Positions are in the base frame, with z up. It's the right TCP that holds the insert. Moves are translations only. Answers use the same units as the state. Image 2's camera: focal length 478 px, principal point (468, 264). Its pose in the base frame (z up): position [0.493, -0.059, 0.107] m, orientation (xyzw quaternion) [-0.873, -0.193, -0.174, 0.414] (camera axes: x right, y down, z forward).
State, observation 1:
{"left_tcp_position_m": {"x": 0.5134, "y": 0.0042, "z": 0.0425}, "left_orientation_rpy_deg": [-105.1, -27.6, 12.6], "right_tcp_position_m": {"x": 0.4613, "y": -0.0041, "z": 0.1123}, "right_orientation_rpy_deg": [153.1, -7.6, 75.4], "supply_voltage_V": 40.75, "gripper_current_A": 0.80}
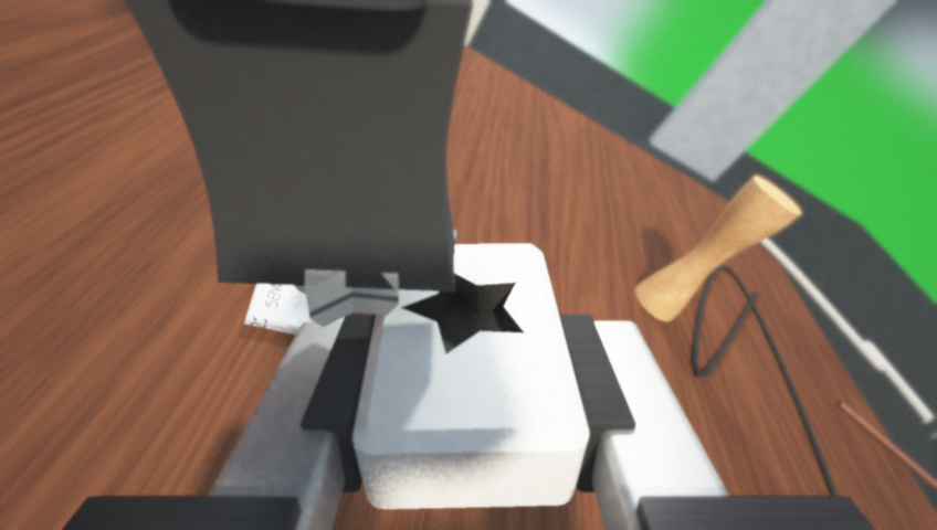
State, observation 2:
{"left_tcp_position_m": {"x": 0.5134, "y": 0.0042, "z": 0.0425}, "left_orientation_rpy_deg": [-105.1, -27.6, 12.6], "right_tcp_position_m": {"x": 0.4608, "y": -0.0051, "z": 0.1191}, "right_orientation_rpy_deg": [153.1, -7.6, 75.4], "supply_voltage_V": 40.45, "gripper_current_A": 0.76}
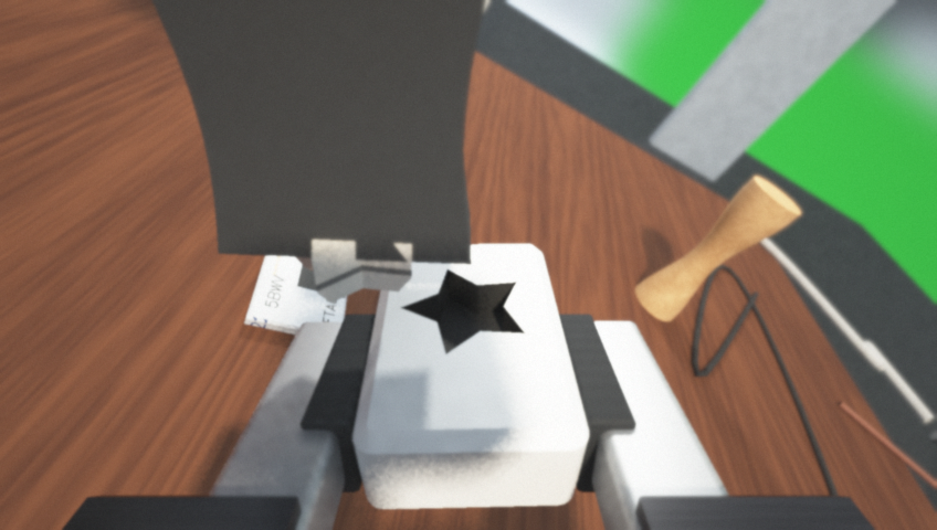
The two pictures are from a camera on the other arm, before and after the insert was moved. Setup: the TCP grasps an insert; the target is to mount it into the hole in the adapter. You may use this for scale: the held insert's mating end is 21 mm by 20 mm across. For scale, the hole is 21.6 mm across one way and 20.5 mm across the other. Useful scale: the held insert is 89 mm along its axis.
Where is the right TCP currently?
{"x": 0.4608, "y": -0.0051, "z": 0.1191}
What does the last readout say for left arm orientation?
[-105.1, -27.6, 12.6]
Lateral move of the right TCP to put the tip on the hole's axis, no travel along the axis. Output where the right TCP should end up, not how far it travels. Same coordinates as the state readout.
{"x": 0.4757, "y": -0.0014, "z": 0.1270}
